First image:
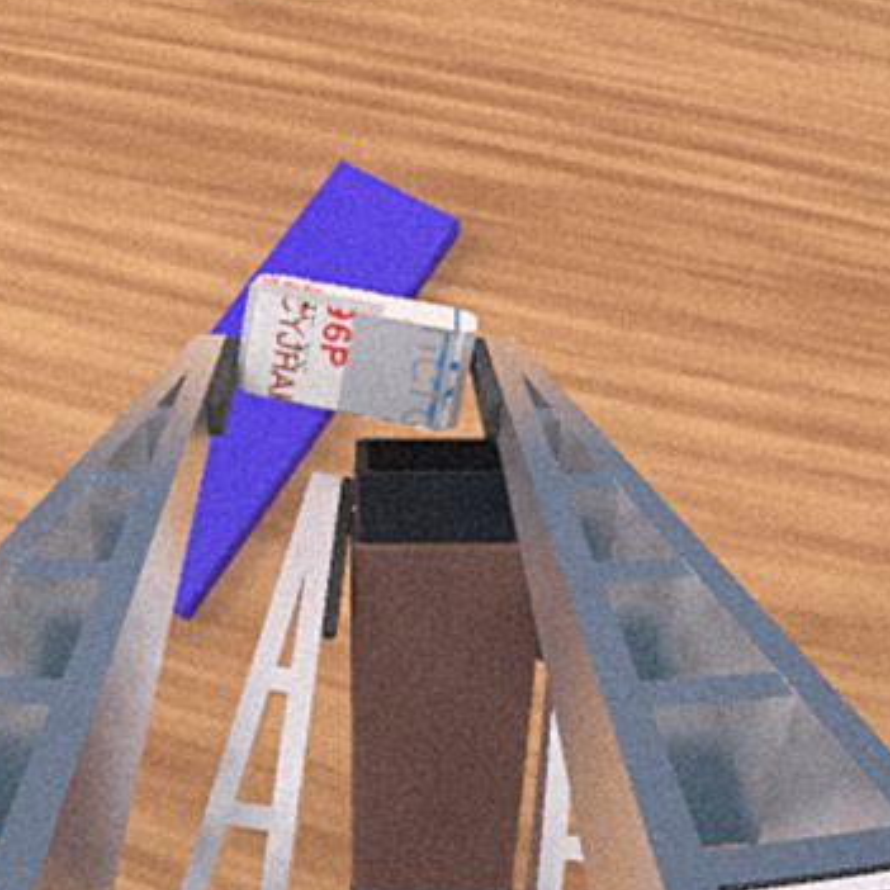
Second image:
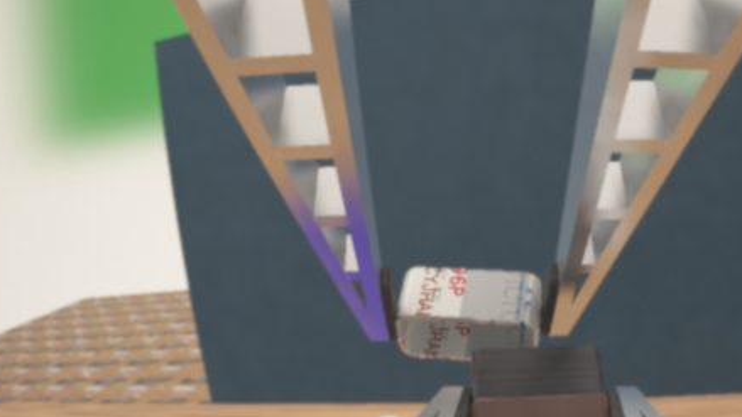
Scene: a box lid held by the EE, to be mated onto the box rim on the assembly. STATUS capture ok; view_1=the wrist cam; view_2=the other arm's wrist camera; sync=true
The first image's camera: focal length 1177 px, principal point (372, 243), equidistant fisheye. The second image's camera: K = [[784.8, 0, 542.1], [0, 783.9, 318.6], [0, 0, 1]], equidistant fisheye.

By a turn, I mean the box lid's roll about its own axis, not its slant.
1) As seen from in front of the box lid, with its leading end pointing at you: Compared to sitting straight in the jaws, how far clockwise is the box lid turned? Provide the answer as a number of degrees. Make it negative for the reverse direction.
-5
